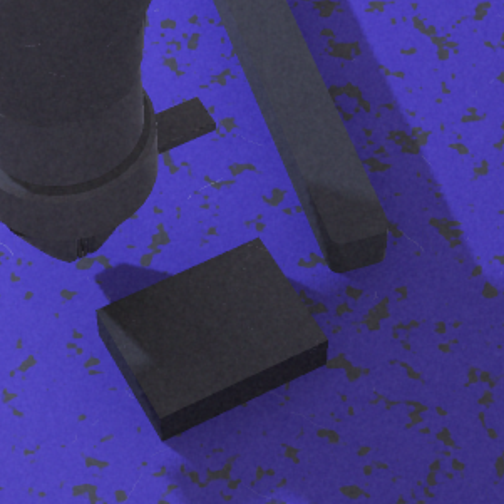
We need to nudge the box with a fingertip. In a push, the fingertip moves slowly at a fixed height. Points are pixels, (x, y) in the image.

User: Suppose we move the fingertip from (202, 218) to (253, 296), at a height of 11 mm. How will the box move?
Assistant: It slides, and turns clockwise by about 25° (seen from above).
